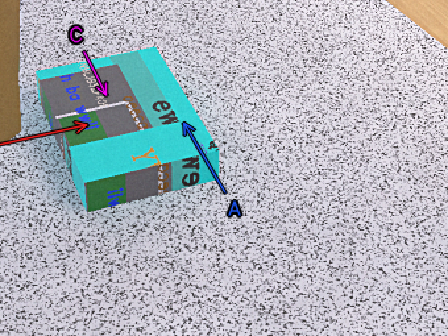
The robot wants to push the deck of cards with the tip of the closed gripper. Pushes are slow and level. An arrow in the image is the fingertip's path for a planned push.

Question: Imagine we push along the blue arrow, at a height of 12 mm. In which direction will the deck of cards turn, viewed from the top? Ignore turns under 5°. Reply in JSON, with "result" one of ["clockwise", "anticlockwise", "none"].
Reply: {"result": "anticlockwise"}

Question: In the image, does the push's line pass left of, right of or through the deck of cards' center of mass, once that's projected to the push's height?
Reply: Right of it

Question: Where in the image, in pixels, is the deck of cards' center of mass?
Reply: (123, 123)
